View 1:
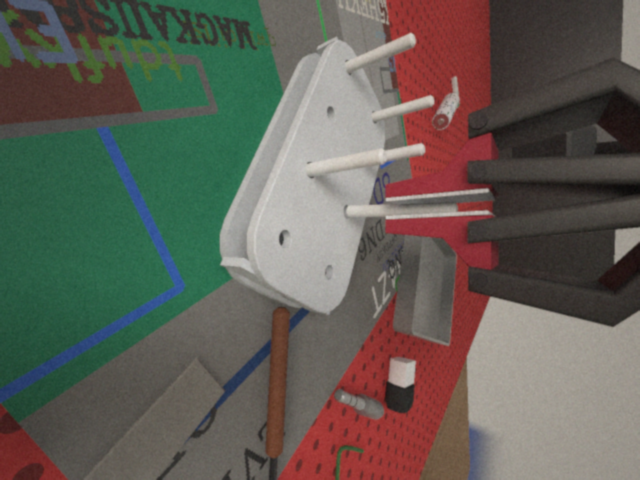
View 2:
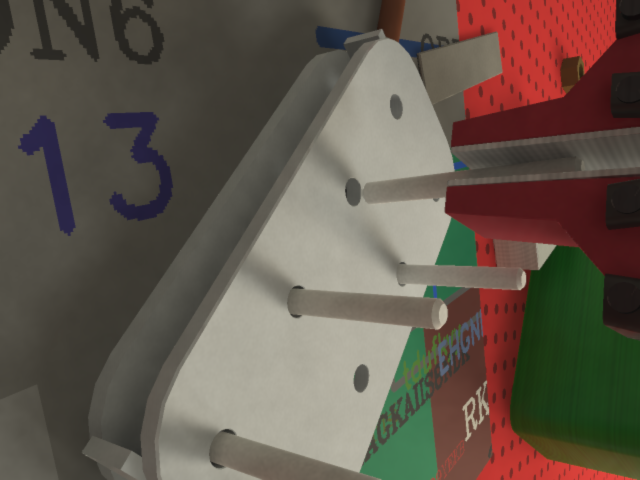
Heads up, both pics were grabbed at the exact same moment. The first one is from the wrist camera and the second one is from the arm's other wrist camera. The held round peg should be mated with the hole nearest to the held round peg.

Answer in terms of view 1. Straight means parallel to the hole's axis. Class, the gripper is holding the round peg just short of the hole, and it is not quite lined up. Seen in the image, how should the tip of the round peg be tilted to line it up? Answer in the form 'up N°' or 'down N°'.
down 3°
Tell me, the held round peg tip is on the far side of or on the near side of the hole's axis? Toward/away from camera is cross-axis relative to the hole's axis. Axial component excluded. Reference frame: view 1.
near side
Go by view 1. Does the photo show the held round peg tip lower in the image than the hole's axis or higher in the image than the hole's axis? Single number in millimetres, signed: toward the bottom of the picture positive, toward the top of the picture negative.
-0.2
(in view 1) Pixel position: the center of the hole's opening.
(347, 211)
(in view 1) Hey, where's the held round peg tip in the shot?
(348, 211)
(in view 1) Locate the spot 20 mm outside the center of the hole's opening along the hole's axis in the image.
(386, 209)
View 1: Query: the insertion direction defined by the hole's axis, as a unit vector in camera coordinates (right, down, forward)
[-0.80, 0.00, 0.60]
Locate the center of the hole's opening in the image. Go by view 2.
(353, 191)
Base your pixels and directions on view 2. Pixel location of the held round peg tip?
(366, 193)
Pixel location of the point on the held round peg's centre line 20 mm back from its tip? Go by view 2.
(447, 184)
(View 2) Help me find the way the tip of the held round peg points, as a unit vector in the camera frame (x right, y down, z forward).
[-0.80, 0.04, 0.60]
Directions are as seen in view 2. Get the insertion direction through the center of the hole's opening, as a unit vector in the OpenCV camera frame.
[-0.80, 0.00, 0.60]
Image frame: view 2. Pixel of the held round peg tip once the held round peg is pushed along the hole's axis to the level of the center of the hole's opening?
(359, 194)
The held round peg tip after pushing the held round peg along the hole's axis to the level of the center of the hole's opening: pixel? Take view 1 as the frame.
(344, 211)
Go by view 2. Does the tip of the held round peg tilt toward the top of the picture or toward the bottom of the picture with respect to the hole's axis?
down
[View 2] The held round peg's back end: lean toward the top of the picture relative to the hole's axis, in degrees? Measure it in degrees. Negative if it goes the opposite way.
2
